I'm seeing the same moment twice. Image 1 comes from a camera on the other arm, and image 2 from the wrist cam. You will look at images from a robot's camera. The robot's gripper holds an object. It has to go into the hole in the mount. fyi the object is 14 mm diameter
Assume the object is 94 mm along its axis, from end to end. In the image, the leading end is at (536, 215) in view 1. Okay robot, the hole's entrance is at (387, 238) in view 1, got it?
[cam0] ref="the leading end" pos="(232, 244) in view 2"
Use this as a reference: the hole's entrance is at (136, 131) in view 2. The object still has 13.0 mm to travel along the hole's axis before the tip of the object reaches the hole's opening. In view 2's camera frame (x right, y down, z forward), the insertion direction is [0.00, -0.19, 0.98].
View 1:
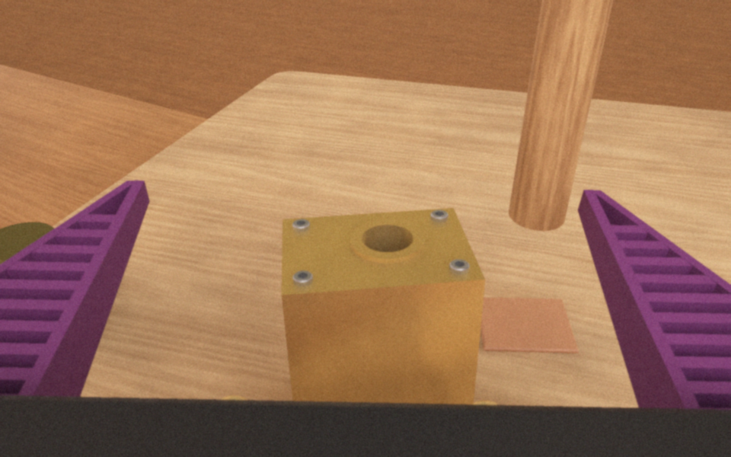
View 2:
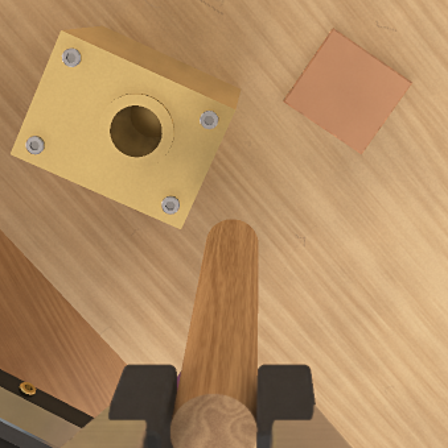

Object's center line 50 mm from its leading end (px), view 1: (574, 15)
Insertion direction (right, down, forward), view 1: [0.02, 0.85, 0.52]
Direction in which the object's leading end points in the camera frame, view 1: [-0.01, 0.83, 0.56]
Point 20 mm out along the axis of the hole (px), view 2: (124, 142)
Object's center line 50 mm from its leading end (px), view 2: (224, 321)
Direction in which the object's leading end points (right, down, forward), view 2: [0.00, -0.25, 0.97]
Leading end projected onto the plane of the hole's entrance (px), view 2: (233, 231)
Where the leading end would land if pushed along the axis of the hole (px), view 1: (530, 258)
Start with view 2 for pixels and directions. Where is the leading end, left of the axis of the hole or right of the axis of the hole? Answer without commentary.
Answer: Right
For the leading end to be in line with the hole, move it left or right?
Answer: Left
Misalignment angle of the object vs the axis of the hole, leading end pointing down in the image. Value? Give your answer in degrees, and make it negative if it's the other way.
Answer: -3
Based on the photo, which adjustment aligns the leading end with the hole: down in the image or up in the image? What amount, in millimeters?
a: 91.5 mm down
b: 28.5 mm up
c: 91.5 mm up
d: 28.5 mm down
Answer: b
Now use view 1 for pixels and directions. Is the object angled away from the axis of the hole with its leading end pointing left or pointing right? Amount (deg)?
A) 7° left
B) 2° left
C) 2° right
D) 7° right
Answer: B
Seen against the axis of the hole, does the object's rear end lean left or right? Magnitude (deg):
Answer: Right, 2°
